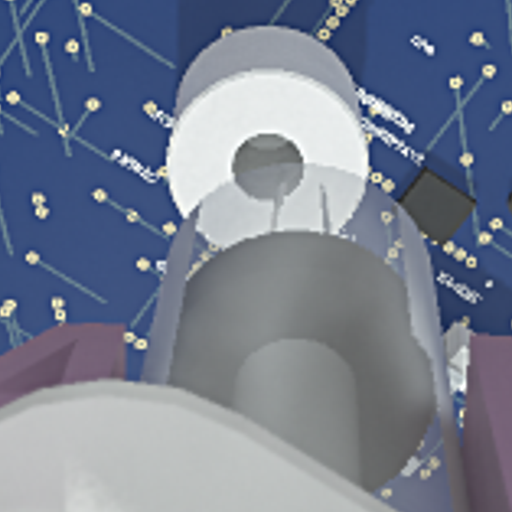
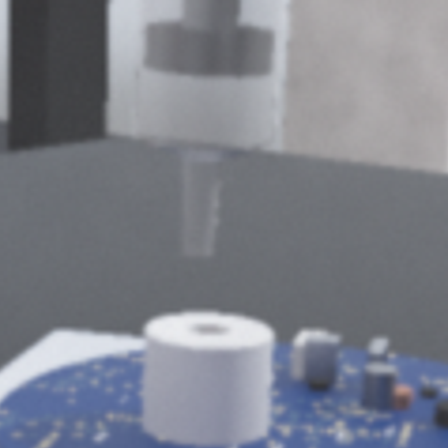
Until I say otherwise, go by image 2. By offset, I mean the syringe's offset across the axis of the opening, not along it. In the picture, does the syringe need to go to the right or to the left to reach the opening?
It needs to go to the right.
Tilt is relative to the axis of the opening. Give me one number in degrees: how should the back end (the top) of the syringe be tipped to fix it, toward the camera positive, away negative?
-2°
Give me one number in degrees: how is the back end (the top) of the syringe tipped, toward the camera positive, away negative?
+2°
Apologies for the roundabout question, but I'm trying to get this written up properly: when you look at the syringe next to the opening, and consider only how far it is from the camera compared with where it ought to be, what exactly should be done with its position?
Move it closer to the camera
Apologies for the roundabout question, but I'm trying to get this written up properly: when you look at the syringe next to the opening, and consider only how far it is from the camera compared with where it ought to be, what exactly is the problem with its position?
It's too far from the camera
